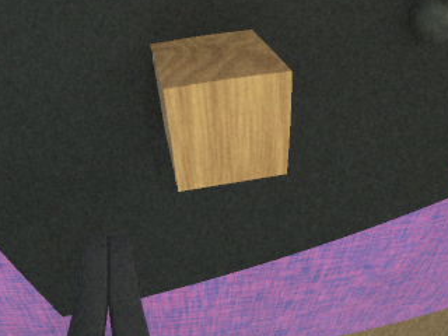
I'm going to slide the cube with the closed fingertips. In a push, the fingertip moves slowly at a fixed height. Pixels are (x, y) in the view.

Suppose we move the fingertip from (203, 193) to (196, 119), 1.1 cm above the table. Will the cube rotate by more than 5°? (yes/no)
yes
